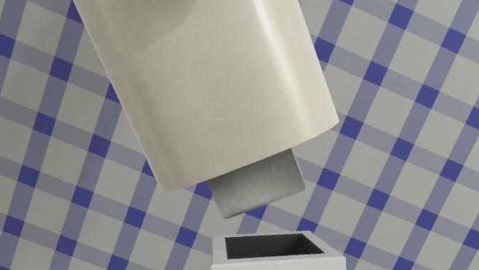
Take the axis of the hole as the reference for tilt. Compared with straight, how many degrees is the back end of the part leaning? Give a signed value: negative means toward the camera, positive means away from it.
-8°
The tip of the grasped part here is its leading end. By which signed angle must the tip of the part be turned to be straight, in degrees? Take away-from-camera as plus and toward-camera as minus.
-8°
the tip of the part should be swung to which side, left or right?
left
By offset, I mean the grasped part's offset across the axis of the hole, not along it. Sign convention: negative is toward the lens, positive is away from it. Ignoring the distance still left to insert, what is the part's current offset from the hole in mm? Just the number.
3.4
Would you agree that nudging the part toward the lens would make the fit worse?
No
